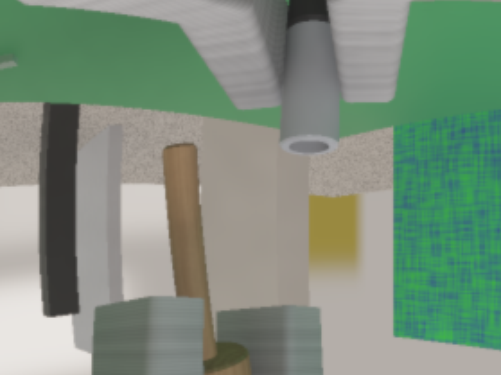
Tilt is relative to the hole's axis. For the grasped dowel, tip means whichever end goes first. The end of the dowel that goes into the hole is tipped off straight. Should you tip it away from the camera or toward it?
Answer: away
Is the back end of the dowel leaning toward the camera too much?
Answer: No
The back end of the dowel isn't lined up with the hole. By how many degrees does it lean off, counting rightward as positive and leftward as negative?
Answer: +5°
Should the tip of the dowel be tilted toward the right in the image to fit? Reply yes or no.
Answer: yes
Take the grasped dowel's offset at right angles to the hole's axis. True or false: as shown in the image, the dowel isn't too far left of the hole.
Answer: False
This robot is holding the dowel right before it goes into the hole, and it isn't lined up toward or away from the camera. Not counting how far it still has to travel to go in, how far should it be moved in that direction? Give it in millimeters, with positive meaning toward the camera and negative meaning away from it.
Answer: -3.1 mm
